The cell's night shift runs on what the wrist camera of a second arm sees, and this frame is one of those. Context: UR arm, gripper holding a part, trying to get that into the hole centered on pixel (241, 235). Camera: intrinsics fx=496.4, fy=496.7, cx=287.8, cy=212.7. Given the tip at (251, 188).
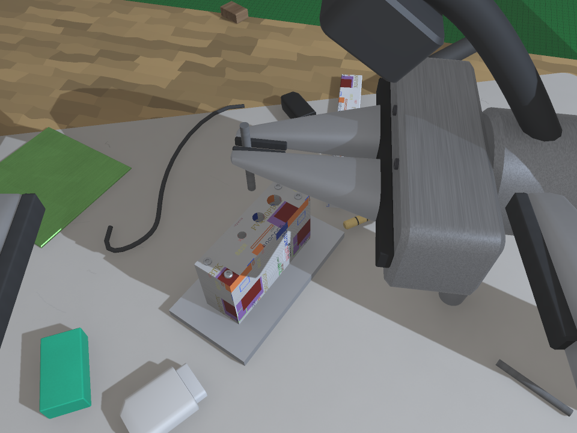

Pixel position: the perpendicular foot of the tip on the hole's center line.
(232, 183)

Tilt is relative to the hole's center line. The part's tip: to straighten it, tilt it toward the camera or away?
Toward, by 2.0°.

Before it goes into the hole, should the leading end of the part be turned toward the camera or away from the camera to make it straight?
toward

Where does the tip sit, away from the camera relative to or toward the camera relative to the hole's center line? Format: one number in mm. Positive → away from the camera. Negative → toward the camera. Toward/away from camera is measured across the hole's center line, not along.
-5.2

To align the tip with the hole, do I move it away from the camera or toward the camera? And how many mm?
5.2 mm away

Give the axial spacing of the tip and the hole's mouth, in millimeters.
44.8

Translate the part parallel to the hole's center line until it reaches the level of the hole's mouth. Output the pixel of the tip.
(259, 239)

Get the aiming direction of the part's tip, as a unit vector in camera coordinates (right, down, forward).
[0.02, 0.61, 0.79]

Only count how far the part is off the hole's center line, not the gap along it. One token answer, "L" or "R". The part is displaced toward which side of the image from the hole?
R

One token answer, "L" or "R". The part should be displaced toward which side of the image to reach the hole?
L

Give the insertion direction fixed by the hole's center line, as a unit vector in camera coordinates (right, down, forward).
[0.04, 0.64, 0.77]
